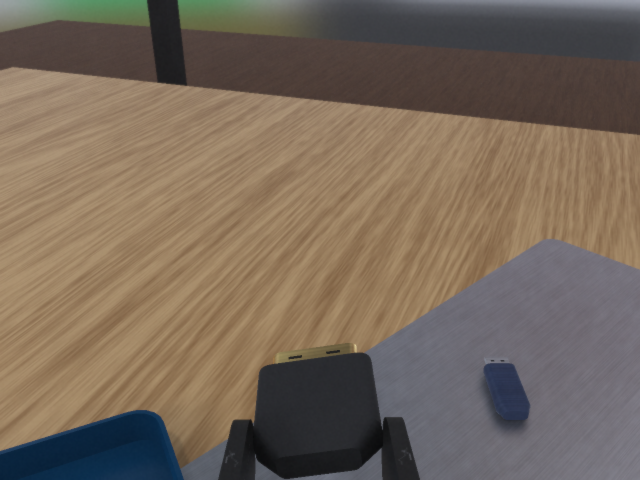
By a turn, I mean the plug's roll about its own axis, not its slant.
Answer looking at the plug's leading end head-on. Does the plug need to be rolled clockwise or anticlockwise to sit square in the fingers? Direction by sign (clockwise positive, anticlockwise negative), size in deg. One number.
-8

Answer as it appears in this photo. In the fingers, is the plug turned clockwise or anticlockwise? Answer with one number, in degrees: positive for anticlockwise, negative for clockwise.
8
